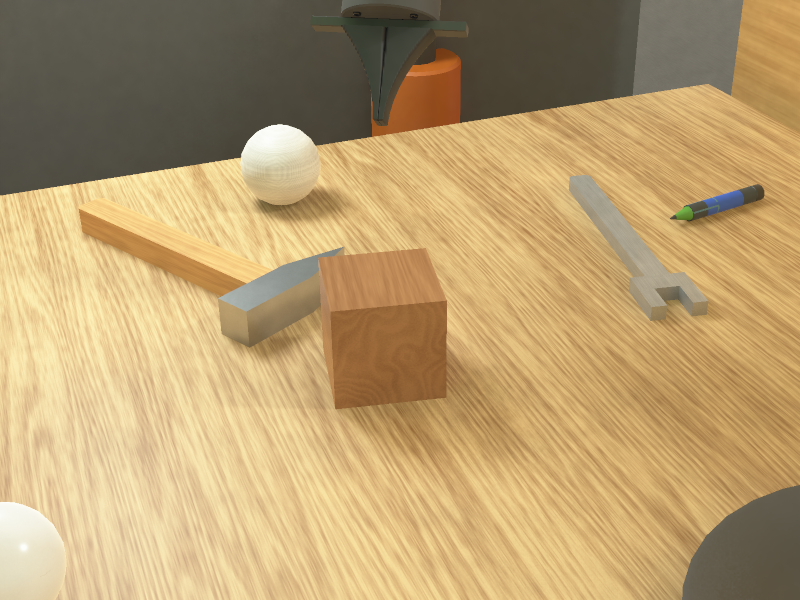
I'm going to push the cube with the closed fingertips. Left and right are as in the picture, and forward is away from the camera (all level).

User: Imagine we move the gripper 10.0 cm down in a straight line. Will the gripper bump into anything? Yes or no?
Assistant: No
